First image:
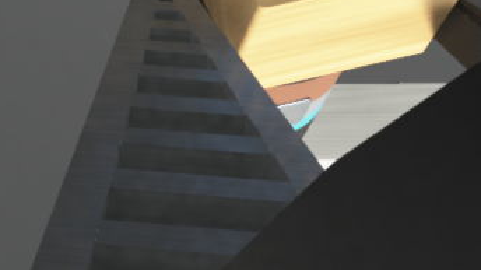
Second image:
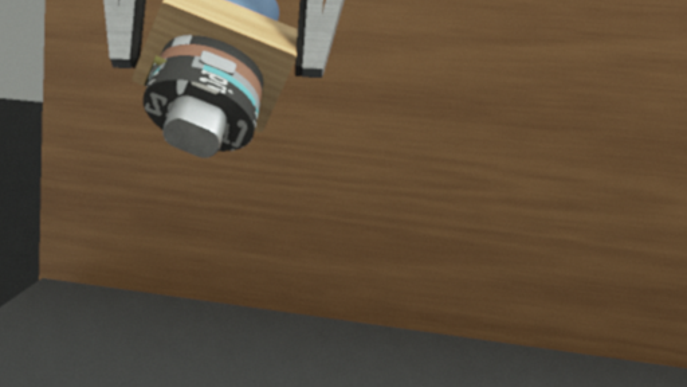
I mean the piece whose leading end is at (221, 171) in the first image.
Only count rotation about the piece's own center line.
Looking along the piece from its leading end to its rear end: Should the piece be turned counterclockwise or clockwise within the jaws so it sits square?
counterclockwise
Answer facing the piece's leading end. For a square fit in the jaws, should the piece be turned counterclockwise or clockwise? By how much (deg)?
counterclockwise, 20°
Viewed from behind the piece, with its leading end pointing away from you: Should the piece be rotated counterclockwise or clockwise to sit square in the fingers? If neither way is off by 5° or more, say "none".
clockwise
